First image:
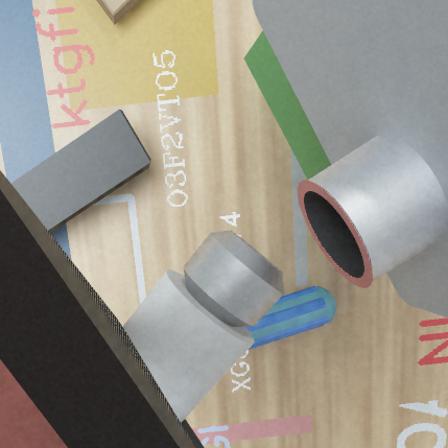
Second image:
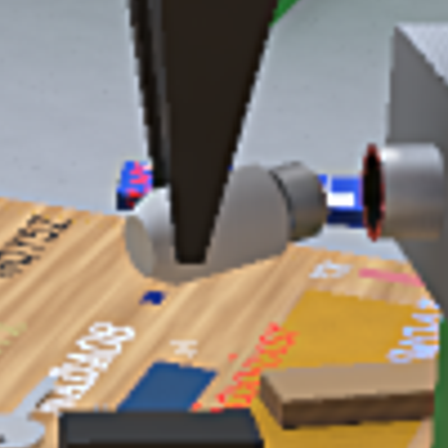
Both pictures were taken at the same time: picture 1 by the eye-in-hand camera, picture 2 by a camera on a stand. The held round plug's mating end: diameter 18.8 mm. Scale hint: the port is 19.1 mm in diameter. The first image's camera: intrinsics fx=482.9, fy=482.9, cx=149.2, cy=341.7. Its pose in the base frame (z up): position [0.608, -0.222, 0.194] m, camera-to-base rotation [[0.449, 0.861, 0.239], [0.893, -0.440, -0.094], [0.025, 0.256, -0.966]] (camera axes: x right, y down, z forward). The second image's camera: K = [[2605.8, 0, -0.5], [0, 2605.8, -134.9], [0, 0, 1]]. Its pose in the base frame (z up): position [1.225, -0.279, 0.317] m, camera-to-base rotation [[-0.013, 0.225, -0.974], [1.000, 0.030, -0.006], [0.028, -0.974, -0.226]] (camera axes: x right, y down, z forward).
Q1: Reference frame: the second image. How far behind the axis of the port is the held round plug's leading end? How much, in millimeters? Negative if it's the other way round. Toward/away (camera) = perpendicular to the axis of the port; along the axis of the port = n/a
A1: 5

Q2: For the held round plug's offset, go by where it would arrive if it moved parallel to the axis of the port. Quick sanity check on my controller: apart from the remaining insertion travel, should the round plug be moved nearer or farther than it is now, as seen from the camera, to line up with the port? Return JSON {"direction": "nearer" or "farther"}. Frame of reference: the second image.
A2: {"direction": "nearer"}

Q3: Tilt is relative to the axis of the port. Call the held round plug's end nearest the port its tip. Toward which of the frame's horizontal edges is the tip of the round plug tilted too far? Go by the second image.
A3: Toward the top edge

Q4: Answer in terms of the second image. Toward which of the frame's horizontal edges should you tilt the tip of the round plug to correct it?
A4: Toward the bottom edge

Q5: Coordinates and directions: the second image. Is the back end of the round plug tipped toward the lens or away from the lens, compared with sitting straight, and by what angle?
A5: Toward the lens, 16.4°

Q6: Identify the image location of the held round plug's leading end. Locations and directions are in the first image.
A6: (256, 251)

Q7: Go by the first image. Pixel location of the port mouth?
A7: (332, 235)

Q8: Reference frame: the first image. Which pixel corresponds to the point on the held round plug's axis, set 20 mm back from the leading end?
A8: (192, 327)

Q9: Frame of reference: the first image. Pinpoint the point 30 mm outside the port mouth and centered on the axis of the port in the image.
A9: (197, 319)

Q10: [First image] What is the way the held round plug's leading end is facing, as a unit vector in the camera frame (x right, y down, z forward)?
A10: [0.60, -0.74, -0.31]

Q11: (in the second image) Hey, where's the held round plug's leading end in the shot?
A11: (314, 196)

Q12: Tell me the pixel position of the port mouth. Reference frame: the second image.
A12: (372, 192)

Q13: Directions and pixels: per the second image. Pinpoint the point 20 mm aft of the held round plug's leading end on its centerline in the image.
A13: (242, 216)

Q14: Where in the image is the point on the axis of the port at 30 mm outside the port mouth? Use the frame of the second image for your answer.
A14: (250, 193)

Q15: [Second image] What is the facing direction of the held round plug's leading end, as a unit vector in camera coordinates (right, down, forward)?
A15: [0.90, -0.19, 0.39]

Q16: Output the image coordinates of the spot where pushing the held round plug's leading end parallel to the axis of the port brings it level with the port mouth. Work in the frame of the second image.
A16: (367, 196)

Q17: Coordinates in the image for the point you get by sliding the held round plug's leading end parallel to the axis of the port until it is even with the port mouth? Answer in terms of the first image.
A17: (316, 213)

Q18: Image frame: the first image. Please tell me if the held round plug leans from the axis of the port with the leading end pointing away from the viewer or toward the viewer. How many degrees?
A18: Toward, 11.7 deg

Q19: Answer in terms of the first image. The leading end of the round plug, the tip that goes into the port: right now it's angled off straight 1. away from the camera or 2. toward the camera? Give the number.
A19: 2

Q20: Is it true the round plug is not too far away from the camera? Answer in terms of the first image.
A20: No

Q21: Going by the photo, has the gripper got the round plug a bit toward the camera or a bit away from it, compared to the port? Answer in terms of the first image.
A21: A bit away from the camera, 2 mm.
